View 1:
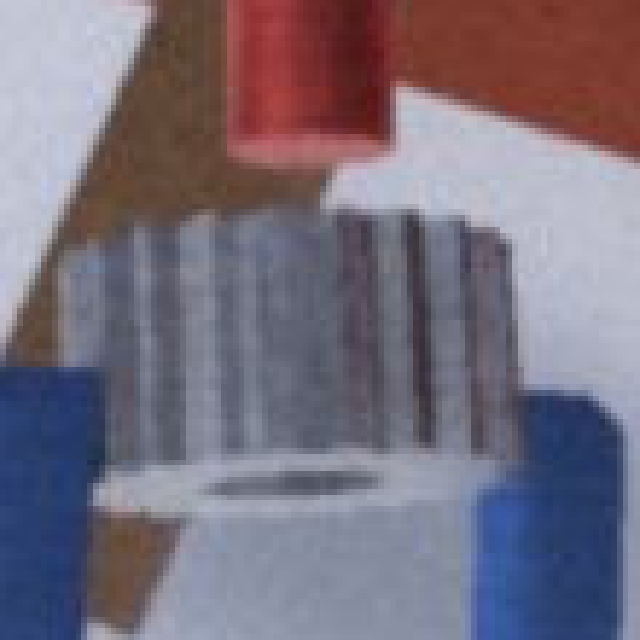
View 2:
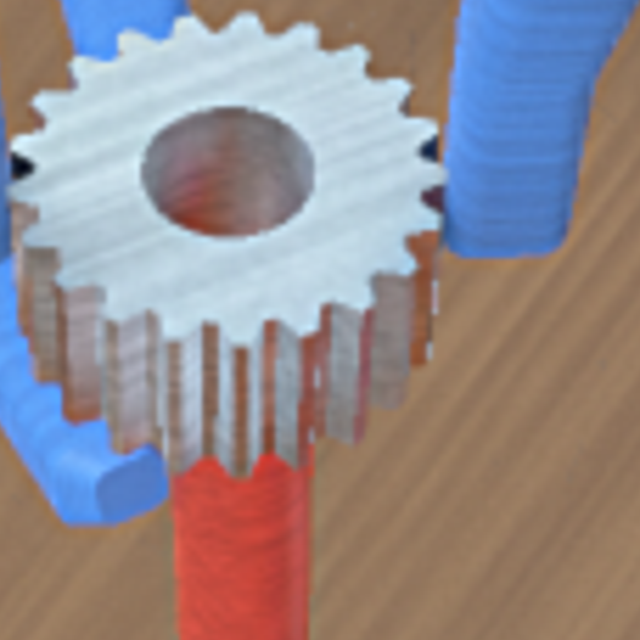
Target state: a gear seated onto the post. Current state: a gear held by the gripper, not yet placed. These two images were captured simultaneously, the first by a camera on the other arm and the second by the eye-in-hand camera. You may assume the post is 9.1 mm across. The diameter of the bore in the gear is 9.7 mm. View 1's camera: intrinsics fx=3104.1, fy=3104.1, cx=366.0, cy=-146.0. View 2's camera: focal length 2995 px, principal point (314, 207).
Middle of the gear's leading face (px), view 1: (285, 257)
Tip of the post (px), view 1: (311, 151)
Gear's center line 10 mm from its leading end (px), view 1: (294, 445)
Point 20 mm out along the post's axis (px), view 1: (313, 531)
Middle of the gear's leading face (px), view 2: (227, 308)
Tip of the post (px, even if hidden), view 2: (240, 337)
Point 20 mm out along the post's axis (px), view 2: (237, 131)
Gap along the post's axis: 5.5 mm
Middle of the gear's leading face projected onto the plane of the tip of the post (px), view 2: (228, 361)
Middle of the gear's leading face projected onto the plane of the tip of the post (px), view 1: (285, 155)

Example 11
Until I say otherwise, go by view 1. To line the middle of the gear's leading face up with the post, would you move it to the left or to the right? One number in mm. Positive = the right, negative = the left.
1.4

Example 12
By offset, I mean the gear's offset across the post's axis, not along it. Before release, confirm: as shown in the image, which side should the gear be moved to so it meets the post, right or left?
Right

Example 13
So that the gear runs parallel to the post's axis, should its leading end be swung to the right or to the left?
Right

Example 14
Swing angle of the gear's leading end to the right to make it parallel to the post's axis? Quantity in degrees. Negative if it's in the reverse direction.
3

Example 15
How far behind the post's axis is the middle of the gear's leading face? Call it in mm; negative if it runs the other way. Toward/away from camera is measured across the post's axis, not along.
1.2

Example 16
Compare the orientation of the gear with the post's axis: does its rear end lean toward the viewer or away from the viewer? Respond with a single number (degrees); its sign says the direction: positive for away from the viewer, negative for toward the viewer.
-3

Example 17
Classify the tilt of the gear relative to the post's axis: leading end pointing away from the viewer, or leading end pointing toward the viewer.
Away
